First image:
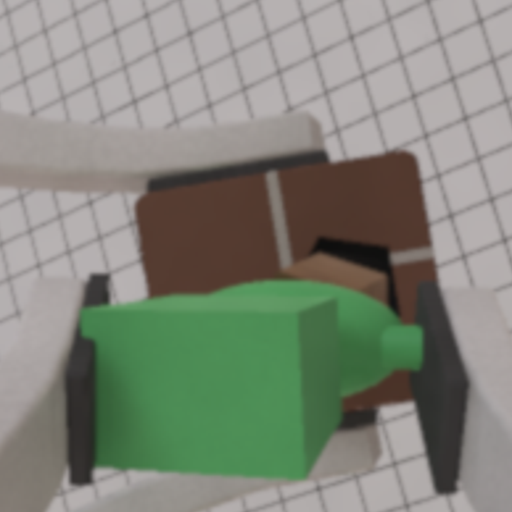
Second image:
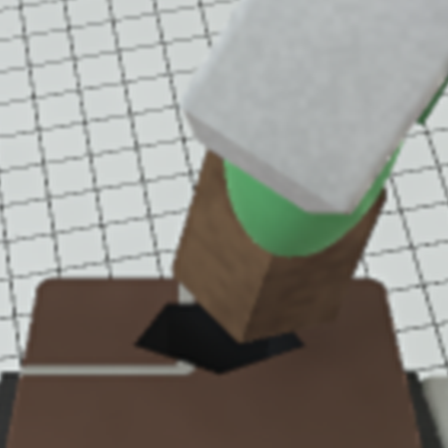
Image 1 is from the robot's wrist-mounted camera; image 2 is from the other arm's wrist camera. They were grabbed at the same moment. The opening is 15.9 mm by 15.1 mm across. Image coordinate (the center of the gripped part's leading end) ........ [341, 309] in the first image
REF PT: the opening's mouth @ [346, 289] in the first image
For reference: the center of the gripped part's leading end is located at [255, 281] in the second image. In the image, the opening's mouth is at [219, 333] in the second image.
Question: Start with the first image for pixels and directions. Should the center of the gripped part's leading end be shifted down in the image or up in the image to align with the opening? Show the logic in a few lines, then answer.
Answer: Tip at [341, 309], opening at [346, 289]
Gap along the axis ≈ 5.9 mm
Pushed straight in, it lands at [340, 314]
Its miss has a component of 24.7 px down in the image
Scale that way ≈ 7.24 px/mm
Offset = 24.7 / 7.24 = 3.4 mm
Answer: up
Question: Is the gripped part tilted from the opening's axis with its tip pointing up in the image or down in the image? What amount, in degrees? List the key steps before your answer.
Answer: Tip at [341, 309]
30 mm back along its center line: [259, 355]
If it were straight, that would be at [351, 282]
The difference has a component of 70.2 px down in the image
At about 8.8 px/mm, that's 70.2 / 8.8 = 8.0 mm
Its rear end leans asin(8.0 / 30) = 15° that way, so its tip points up in the image
Answer: up, 15 deg
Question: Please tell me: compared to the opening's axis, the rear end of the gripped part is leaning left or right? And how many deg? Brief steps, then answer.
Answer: Tip at [341, 309]
30 mm back along its center line: [259, 355]
If it were straight, that would be at [351, 282]
The difference has a component of 92.1 px left
At about 8.88 px/mm, that's 92.1 / 8.88 = 10.4 mm
Its rear end leans asin(10.4 / 30) = 20° that way, so its tip points right
Answer: left, 20 deg
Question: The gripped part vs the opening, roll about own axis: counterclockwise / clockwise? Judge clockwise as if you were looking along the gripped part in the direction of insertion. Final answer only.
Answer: clockwise
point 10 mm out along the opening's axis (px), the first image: [349, 280]
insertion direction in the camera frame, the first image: [0.03, 0.04, 1.00]
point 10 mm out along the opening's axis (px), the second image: [220, 232]
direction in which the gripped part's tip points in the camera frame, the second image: [-0.19, 0.56, 0.81]
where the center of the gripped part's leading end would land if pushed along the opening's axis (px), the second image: [254, 340]
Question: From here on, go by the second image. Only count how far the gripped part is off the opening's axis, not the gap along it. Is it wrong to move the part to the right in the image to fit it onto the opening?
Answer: Yes
